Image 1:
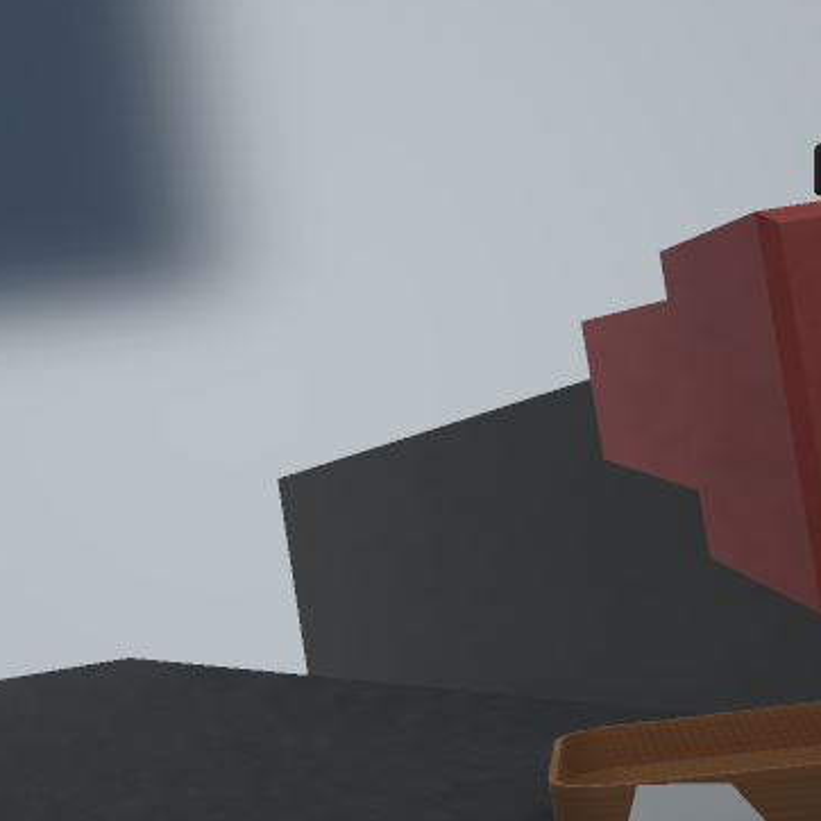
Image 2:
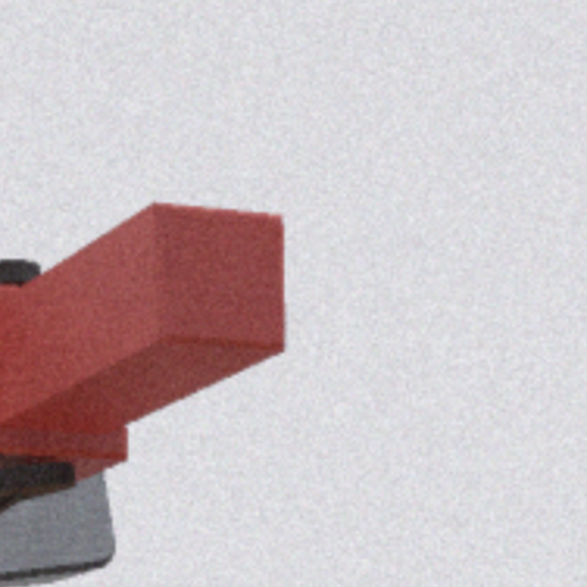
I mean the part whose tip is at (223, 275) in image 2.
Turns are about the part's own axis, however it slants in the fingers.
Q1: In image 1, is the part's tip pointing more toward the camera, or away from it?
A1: Away
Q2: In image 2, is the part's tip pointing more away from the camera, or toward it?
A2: Toward
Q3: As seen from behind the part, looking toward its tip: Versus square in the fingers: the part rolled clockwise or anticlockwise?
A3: Anticlockwise
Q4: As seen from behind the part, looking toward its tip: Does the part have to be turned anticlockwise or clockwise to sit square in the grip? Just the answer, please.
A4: Clockwise
